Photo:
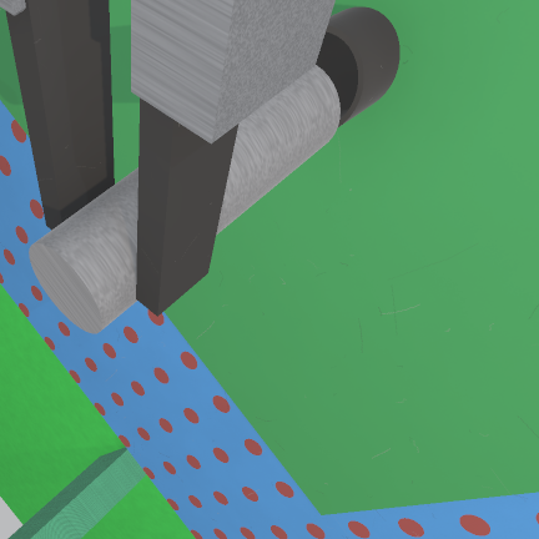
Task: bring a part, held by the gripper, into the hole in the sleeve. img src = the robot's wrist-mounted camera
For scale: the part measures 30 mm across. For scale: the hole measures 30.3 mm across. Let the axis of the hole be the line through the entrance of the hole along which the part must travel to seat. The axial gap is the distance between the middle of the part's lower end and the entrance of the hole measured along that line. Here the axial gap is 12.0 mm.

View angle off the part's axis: 43 degrees

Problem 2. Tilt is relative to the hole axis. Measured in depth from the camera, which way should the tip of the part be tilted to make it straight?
Away from the camera

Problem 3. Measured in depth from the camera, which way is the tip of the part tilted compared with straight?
Toward the camera
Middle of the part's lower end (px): (300, 107)
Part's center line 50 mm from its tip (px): (201, 184)
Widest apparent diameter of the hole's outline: 98 px
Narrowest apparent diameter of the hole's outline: 82 px
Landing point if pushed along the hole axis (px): (317, 96)

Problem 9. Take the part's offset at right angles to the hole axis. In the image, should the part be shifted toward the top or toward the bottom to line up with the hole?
Toward the top

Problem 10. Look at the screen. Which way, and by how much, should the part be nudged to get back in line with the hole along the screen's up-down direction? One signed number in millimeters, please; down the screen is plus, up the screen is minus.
-4.5 mm
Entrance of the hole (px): (314, 82)
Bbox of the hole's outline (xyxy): [275, 31, 358, 129]
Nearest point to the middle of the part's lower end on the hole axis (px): (297, 92)

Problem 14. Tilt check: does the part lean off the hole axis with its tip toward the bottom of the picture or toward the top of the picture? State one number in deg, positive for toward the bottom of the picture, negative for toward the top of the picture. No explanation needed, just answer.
-6
